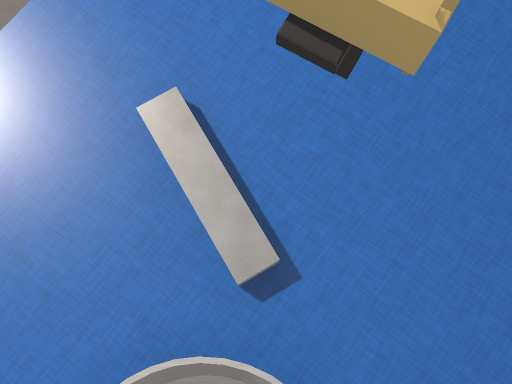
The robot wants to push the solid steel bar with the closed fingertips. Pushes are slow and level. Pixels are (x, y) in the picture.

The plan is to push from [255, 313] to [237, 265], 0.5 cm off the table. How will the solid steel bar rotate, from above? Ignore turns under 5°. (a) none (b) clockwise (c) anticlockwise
a
